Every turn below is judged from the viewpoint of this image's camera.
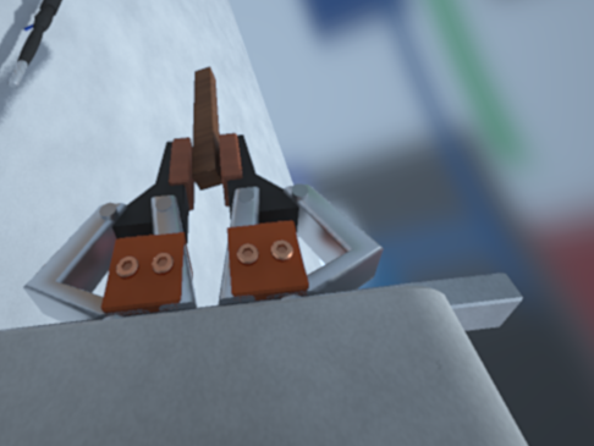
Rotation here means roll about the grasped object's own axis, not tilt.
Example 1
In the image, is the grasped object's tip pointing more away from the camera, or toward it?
away
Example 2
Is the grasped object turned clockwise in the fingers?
no
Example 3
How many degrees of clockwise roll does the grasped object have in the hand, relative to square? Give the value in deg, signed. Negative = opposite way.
-16
